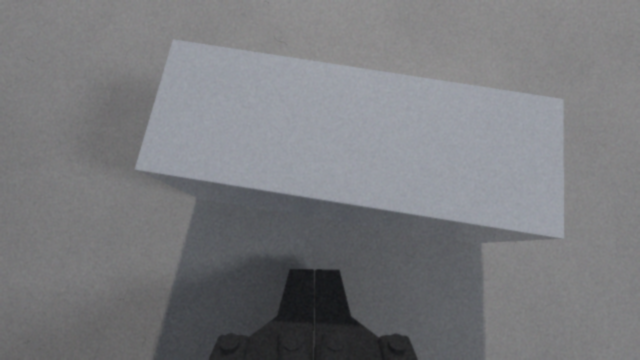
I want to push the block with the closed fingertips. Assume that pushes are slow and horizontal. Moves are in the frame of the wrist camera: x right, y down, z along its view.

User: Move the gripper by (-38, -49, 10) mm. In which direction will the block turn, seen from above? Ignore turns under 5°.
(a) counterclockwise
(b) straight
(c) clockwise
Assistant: c

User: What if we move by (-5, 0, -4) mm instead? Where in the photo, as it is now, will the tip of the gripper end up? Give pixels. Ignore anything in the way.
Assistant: (299, 292)

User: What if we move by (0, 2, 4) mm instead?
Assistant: (314, 289)
